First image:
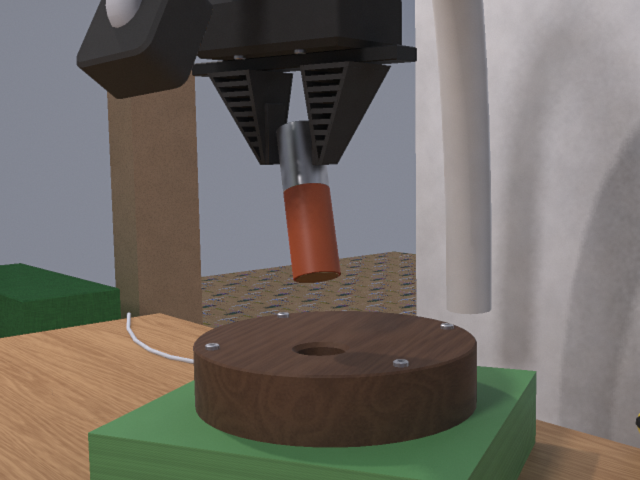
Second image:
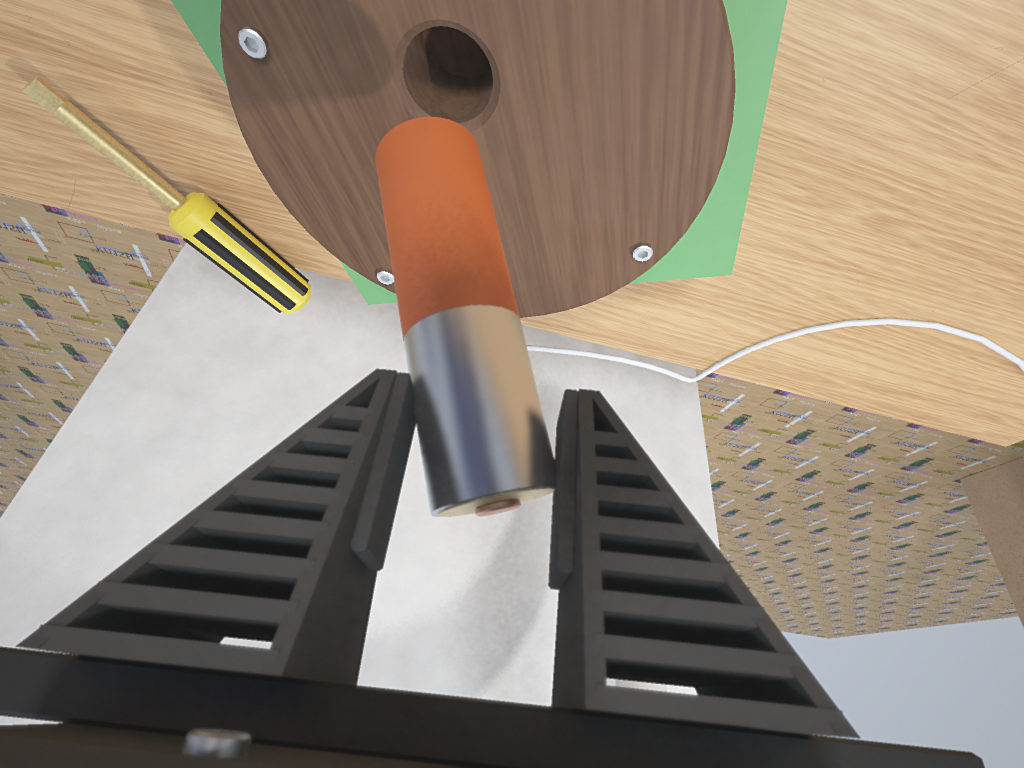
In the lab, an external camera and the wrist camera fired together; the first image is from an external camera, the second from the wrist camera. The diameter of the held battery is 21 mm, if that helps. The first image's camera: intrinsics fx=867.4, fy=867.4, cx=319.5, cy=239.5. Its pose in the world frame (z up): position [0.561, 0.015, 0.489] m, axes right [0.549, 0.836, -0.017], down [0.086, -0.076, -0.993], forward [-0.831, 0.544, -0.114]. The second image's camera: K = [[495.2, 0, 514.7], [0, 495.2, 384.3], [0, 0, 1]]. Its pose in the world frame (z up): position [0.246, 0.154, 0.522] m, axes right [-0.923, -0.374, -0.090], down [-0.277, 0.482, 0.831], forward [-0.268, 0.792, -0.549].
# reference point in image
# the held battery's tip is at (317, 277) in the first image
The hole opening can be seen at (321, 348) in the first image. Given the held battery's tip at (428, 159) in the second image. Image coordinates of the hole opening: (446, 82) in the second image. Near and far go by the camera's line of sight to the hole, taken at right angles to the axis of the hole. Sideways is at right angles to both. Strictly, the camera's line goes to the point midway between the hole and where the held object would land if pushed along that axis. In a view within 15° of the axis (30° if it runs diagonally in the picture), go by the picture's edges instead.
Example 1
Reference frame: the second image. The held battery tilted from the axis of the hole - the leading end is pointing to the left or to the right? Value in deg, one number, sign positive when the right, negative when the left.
-22

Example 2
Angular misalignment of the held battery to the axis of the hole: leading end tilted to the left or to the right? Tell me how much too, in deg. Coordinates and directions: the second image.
Left, 22°

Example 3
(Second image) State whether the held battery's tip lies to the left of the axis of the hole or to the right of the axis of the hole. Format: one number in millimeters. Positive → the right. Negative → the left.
1

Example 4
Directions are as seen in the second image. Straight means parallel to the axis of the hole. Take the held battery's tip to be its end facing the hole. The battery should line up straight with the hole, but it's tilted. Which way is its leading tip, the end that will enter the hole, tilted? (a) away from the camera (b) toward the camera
b

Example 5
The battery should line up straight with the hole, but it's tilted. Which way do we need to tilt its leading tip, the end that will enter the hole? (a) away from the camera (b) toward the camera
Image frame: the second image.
a
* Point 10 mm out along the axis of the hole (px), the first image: (320, 326)
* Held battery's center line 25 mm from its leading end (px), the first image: (310, 223)
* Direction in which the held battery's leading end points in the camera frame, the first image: [0.12, 0.96, -0.26]
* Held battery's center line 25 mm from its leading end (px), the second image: (449, 263)
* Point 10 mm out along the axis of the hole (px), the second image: (439, 104)
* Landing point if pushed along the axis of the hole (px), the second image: (452, 82)
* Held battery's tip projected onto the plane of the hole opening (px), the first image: (318, 348)

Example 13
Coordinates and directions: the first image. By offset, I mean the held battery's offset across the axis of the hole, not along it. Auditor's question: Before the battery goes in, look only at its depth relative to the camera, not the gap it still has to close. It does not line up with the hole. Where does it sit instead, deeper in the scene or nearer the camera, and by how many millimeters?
Deeper in the scene, 1 mm

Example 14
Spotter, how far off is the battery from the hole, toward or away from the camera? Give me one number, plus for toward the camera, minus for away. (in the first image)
-1 mm
